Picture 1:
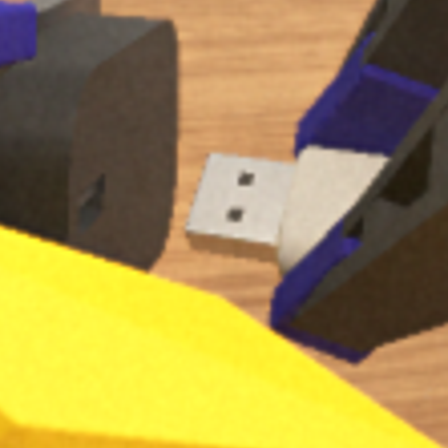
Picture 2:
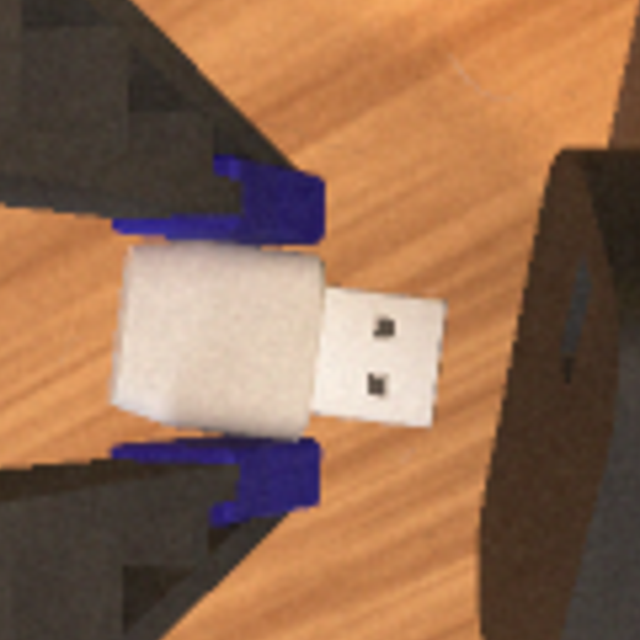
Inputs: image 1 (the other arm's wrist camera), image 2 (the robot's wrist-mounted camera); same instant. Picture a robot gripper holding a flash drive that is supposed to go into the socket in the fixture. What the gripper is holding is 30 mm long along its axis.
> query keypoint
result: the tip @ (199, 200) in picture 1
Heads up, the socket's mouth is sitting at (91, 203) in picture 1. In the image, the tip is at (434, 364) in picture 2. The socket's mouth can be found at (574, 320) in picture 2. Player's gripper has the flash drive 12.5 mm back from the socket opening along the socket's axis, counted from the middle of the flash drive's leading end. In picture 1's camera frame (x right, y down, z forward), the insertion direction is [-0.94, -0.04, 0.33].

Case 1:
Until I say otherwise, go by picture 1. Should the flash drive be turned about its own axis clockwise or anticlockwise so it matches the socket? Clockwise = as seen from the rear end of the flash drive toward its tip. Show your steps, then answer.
Across its tip, its midline runs from (186, 240) to (211, 162)
Matched to the socket, that would run from (183, 211) to (214, 190)
So it's rolled about 42° anticlockwise
=> clockwise

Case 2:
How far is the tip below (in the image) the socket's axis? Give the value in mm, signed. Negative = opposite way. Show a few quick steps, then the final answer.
Tip at (199, 200), socket at (91, 203)
Gap along the axis ≈ 12.5 mm
Pushed straight in, it lands at (102, 190)
Its miss has a component of 14.1 px toward the top of the picture
Scale that way ≈ 8.05 px/mm
Offset = 14.1 / 8.05 = 1.8 mm
=> -1.8

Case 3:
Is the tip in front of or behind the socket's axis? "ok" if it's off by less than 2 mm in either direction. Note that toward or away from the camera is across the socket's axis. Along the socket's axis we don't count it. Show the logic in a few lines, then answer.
Picture 1: tip at (199, 200), socket at (91, 203)
Picture 2: tip at (434, 364), socket at (574, 320)
Let g be the gap along the axis, d the offset away from picture 1's camera, and s the offset downward in picture 1
s ≈ -1.8 mm
In picture 1 it looks 13.3 mm out along the axis: 0.97 g + 0.23 d = 13.3
In picture 2 it looks 4.2 mm across the axis (down is positive): 0.56 d - 0.83 s = 4.2
Solving: g = 12.6 mm, d = 4.8 mm
=> behind

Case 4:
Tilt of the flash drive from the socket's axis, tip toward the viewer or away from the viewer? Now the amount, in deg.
8 degrees away
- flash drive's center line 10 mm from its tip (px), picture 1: (277, 212)
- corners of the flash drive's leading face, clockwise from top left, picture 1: (208, 151), (215, 172), (189, 251), (182, 230)
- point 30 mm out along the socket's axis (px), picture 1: (338, 229)
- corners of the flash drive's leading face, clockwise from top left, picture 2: (436, 300), (448, 300), (432, 428), (420, 426)
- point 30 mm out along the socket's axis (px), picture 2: (250, 316)
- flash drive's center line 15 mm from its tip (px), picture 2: (278, 344)
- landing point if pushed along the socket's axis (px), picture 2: (566, 365)
